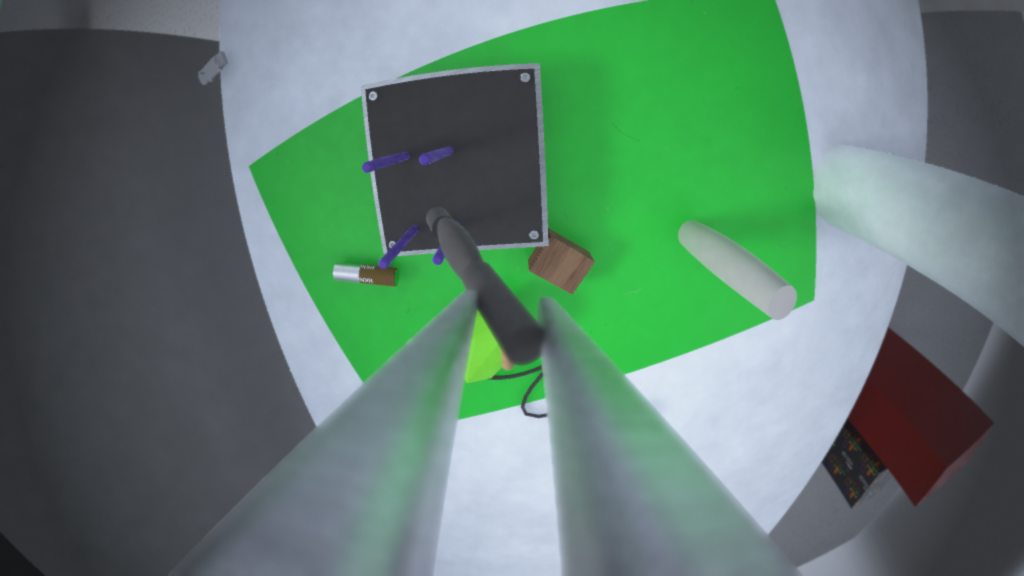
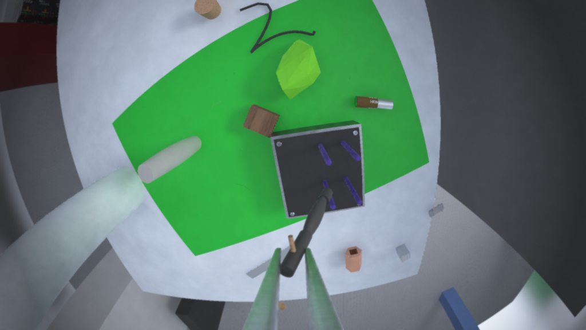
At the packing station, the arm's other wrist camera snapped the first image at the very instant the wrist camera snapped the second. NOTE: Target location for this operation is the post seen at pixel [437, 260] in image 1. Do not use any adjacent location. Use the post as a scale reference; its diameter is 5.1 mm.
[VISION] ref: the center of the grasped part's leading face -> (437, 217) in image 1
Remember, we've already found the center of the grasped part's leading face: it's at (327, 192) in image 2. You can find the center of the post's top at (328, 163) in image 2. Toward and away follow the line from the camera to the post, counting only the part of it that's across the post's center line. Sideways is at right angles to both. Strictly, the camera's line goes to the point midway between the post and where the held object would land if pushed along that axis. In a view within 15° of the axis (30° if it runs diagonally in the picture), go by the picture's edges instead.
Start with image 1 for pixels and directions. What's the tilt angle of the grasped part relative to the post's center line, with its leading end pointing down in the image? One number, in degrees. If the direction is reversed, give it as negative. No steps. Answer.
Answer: -1
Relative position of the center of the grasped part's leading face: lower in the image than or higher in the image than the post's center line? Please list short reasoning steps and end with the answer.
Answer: Leading end at (437, 217), post at (437, 260)
Gap along the axis ≈ 10.9 mm
Pushed straight on, it lands at (442, 211)
Its miss has a component of 48.9 px up in the image
Scale that way ≈ 2.19 px/mm
Offset = 48.9 / 2.19 = 22.3 mm
=> higher
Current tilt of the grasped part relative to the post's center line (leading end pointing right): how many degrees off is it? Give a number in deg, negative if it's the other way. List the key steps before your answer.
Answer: Leading end at (437, 217)
50 mm back along its center line: (466, 260)
If it were straight, that would be at (402, 261)
The difference has a component of 62.0 px right
At about 3.51 px/mm, that's 62.0 / 3.51 = 17.7 mm
Its back end leans asin(17.7 / 50) = 21° that way, so its leading end points left
=> -21
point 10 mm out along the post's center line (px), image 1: (432, 268)
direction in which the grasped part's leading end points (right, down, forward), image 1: [-0.35, -0.41, 0.84]
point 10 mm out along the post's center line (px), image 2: (330, 167)
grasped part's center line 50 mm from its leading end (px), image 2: (311, 224)
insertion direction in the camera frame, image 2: [0.00, -0.33, 0.94]
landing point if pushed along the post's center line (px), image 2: (325, 186)
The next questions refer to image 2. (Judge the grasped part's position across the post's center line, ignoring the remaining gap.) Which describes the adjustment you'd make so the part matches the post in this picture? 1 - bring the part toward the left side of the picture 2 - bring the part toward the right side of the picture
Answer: 2
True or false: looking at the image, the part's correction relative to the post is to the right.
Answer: True
